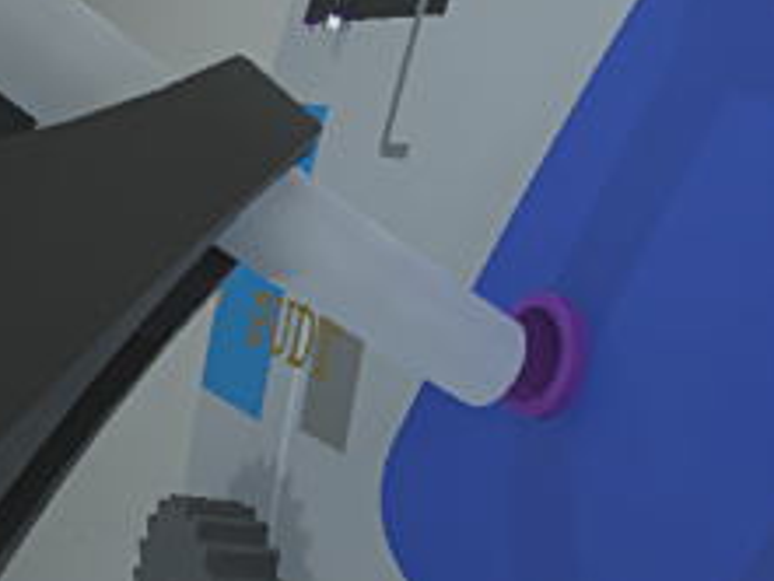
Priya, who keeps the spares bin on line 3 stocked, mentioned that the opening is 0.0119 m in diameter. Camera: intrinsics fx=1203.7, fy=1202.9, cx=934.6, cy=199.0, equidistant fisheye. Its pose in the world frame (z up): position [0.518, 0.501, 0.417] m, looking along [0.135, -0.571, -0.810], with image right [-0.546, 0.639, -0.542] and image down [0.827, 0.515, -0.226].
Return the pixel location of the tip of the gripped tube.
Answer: (491, 362)

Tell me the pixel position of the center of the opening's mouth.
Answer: (530, 353)

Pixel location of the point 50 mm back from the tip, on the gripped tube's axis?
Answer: (158, 135)

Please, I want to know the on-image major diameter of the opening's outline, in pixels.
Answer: 97 px

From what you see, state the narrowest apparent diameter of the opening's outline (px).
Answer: 58 px

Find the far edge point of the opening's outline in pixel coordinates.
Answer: (502, 349)

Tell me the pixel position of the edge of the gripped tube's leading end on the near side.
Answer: (520, 368)

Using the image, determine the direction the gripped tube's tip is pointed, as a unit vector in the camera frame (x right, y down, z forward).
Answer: [0.47, 0.52, 0.72]

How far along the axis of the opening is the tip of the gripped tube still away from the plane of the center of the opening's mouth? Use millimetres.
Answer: 4.5 mm

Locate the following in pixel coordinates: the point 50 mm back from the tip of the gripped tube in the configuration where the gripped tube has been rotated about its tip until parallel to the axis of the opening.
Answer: (102, 286)

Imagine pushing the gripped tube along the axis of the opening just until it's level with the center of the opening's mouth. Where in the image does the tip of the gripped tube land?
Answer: (521, 367)

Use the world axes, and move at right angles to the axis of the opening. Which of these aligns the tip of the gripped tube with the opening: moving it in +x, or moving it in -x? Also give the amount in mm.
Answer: -x, 2.4 mm

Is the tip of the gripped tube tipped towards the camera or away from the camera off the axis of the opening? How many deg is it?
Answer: away, 1°

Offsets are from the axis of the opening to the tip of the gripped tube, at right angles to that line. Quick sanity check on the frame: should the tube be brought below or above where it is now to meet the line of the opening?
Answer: Above

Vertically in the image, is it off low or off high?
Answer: Low

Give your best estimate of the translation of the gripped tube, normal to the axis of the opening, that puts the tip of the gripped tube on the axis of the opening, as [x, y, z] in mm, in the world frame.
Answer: [-2.4, 0.3, 0.0]

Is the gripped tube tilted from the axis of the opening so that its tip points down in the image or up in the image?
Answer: down

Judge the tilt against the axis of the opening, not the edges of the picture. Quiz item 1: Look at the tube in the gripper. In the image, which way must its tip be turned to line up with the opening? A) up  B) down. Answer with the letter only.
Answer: A

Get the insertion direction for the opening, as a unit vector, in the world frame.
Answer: [0.00, 0.00, -1.00]

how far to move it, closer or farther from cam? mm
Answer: closer, 1.5 mm
